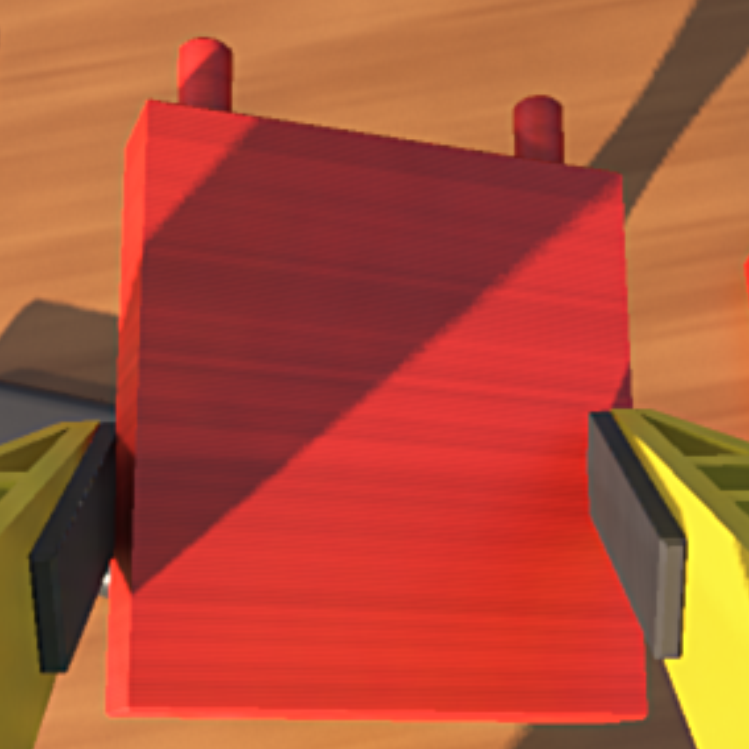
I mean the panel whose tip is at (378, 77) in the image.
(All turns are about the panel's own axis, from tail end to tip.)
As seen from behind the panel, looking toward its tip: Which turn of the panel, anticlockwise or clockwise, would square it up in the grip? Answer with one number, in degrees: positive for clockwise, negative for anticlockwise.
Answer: -19.8

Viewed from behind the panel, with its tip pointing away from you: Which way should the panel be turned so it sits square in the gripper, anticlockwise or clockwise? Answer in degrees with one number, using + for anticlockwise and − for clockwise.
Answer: 19.8

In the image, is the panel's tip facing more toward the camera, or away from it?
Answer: away
